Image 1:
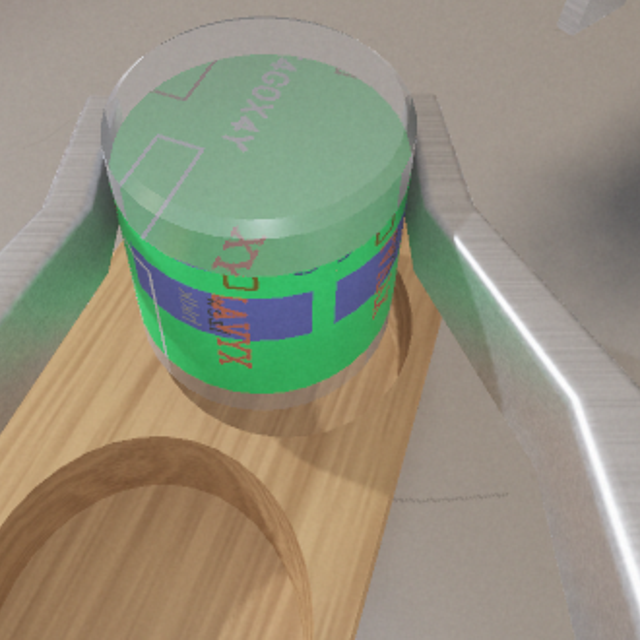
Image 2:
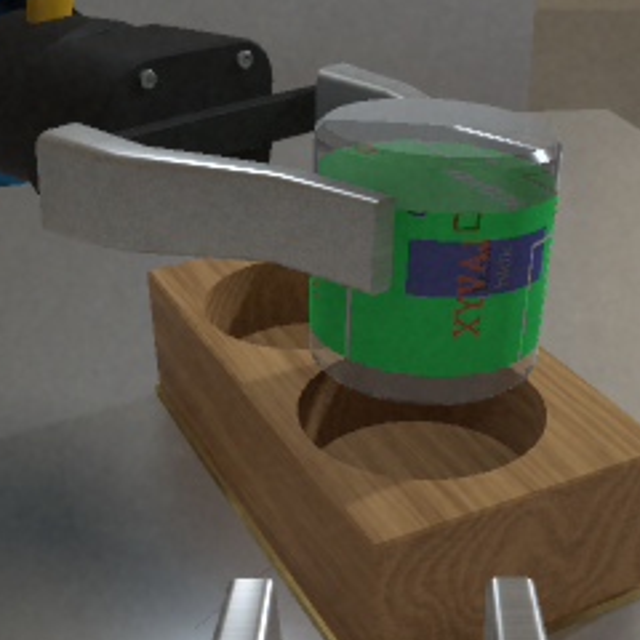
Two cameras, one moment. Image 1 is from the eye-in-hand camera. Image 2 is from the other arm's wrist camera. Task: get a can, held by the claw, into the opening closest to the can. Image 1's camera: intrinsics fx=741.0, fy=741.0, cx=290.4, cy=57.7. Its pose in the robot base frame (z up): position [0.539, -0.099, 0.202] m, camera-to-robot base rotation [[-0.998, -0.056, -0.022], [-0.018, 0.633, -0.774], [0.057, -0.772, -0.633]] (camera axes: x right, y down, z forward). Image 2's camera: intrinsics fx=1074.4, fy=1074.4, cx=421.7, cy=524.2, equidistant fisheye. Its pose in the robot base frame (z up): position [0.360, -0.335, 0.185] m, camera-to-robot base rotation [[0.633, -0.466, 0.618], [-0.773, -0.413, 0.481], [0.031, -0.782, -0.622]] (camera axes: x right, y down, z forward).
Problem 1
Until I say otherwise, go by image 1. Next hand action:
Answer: Swing the can's tail end 3 deg right, pivoting on its leading end. Shift the can 4.1 mm right and 4.2 mm to the far side. Then push it straight in.
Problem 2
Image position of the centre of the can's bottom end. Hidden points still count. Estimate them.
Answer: [266, 291]
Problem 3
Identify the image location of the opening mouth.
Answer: [283, 304]
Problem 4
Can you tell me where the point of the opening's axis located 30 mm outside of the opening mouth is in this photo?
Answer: [290, 224]
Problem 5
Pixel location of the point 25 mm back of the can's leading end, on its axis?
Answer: [263, 219]
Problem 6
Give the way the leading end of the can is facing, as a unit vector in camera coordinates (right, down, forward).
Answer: [0.00, 0.77, 0.63]
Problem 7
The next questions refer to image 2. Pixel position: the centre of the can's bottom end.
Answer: [422, 353]
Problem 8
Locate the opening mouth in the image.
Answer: [422, 406]
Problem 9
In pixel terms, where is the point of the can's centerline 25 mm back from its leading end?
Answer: [429, 257]
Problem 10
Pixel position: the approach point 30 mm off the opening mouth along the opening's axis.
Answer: [426, 295]
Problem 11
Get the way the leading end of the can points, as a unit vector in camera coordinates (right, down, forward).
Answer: [-0.07, 0.81, 0.58]
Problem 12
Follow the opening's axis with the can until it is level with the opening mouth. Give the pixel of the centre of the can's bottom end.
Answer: [420, 393]
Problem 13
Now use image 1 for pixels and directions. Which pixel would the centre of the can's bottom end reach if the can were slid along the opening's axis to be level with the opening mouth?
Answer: [264, 319]
